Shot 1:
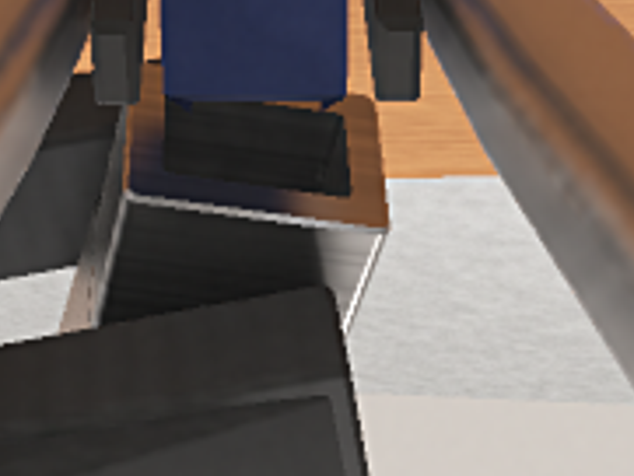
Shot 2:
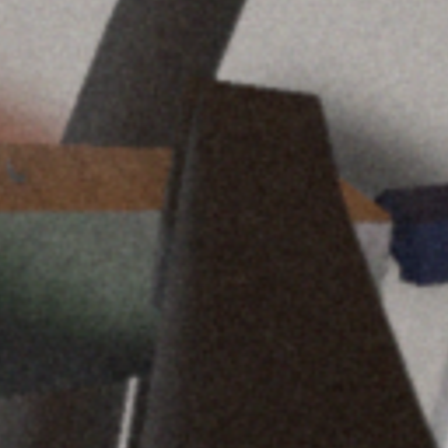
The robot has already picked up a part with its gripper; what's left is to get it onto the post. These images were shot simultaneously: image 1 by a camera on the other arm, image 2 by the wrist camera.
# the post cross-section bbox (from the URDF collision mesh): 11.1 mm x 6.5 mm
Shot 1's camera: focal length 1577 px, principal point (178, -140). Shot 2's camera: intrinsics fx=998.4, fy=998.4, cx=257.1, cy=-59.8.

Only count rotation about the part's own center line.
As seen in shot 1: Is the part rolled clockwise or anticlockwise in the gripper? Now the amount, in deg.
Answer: clockwise, 7°
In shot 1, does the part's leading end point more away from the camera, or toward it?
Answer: toward
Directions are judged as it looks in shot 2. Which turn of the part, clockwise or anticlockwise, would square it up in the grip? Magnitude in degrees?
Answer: clockwise, 7°
